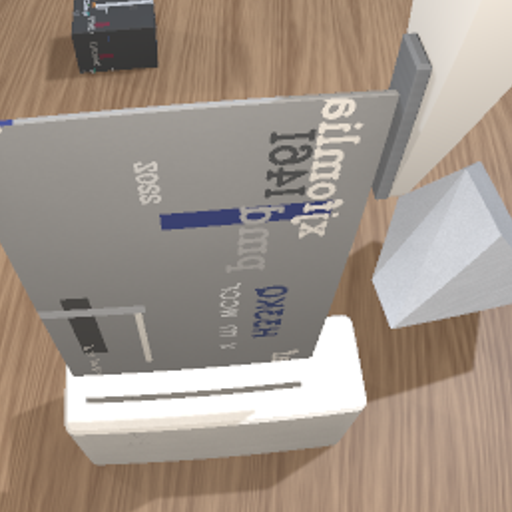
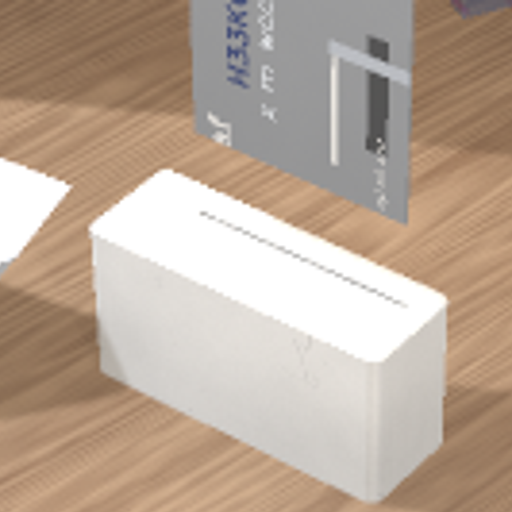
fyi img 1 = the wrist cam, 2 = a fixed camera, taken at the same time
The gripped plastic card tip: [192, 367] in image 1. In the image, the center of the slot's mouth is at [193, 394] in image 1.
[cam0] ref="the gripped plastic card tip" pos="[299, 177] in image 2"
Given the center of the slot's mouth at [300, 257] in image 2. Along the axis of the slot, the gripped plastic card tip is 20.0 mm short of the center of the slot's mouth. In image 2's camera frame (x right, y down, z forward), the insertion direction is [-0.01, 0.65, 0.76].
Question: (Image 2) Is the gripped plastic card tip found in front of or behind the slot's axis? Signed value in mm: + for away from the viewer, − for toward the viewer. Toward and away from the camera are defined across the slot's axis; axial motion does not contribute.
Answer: 0.0
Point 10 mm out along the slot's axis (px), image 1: [192, 381]
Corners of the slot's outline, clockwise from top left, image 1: [88, 397], [298, 381], [299, 387], [88, 403]
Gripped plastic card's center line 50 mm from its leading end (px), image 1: [184, 260]
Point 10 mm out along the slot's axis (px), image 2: [300, 218]
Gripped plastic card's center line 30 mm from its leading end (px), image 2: [298, 49]
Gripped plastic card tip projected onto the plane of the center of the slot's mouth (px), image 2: [300, 257]
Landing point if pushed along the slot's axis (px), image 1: [194, 394]
